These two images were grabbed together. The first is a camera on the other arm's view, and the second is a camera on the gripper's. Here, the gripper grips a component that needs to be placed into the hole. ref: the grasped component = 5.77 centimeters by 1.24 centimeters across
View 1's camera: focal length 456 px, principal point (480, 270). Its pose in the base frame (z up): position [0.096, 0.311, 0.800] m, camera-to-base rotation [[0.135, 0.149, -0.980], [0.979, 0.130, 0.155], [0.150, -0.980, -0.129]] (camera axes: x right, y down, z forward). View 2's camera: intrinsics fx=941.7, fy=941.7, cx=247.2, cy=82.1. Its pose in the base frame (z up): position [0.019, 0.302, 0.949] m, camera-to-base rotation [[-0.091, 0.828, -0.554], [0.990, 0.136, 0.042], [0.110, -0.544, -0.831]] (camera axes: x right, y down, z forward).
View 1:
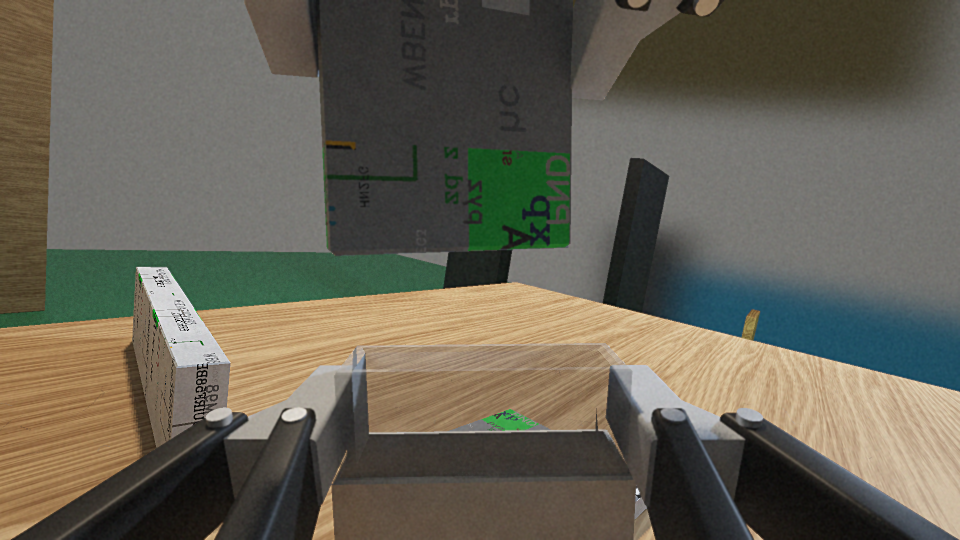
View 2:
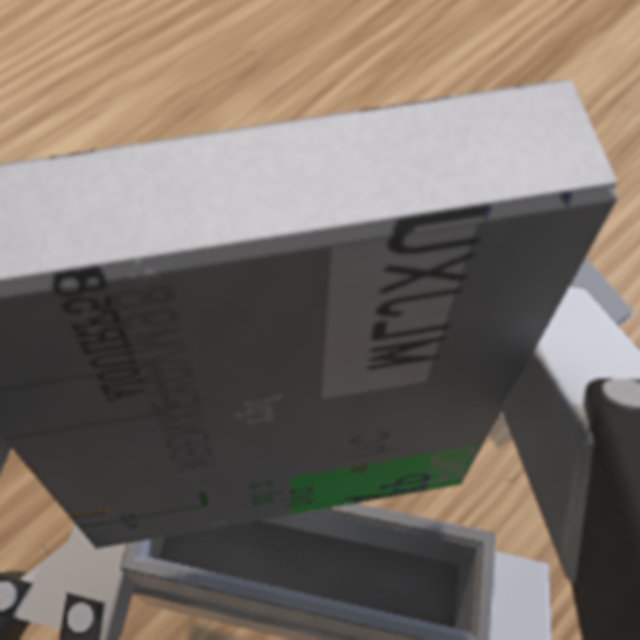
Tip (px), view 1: (454, 250)
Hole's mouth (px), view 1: (482, 356)
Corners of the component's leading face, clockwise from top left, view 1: (329, 253), (545, 245), (566, 247), (332, 255)
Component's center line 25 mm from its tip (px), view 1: (452, 144)
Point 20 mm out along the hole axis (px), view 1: (482, 272)
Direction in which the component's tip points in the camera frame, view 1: [0.01, 0.99, 0.10]
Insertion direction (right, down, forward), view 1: [0.01, 0.99, 0.15]
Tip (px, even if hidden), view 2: (274, 477)
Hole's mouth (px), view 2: (307, 550)
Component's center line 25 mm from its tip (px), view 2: (270, 429)
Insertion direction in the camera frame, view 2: [0.05, 0.56, 0.83]
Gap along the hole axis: 24.6 mm
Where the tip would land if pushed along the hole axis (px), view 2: (277, 505)
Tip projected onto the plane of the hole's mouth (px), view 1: (455, 348)
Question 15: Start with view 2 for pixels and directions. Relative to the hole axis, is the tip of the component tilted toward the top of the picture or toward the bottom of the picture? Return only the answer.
Down
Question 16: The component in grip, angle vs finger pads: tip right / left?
Right
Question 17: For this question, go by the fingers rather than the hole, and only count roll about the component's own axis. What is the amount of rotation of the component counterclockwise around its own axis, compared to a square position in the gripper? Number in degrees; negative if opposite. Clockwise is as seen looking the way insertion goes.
11
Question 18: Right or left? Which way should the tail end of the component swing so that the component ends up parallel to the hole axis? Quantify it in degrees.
0 deg
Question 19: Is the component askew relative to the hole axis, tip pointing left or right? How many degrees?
0 deg
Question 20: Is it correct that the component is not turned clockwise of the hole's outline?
Yes
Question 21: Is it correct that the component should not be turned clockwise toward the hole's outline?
No
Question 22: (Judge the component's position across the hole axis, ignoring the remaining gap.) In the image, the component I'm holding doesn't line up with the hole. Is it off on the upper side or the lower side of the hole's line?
upper
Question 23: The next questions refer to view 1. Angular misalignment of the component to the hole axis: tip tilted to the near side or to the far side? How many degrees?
3 deg to the near side
